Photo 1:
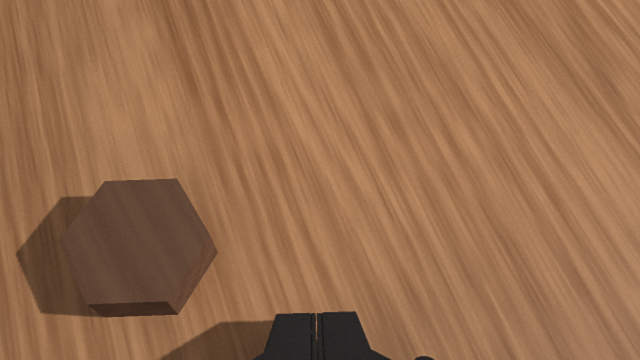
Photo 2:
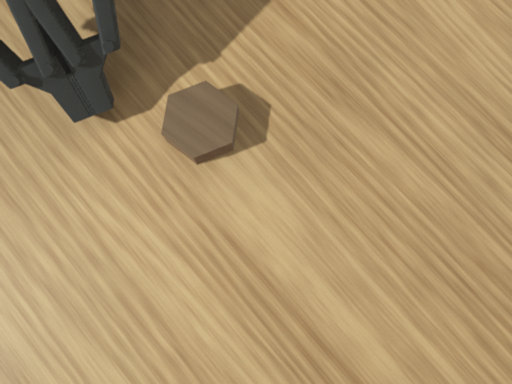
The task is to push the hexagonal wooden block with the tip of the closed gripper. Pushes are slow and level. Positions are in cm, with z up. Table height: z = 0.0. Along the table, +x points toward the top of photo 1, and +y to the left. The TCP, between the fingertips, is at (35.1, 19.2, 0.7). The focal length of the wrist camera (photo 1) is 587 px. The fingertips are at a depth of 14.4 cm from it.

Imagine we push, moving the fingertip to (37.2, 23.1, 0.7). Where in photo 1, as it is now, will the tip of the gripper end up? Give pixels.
(166, 259)

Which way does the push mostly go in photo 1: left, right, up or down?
left

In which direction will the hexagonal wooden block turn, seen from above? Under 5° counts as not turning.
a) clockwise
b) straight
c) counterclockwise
b
